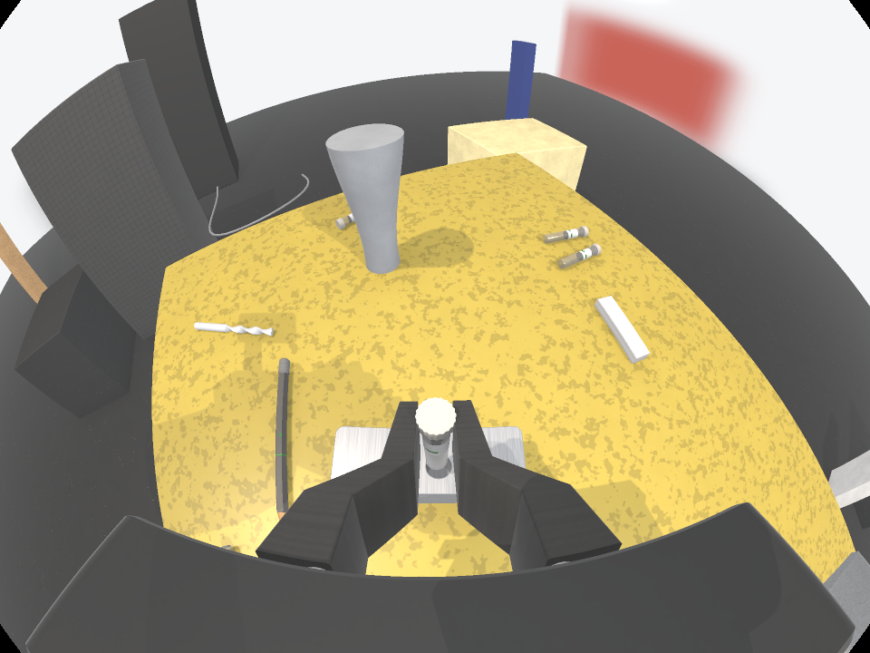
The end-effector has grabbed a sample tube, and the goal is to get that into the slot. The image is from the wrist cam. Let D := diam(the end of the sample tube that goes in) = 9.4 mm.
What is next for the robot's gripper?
It's lined up and straight, so guide it straight in.

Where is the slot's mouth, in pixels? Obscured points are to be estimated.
(438, 466)

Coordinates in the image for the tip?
(436, 460)

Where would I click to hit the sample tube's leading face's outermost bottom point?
(436, 469)

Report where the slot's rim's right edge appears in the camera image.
(451, 466)

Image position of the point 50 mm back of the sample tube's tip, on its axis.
(435, 423)

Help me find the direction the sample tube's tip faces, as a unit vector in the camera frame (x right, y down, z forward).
[0.01, 0.59, 0.80]

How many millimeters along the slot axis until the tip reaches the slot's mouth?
Hard to tell when looking along the axis: probably 13 to 30 mm. A look from the side would help.

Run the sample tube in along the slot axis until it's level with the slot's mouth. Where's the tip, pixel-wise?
(436, 467)
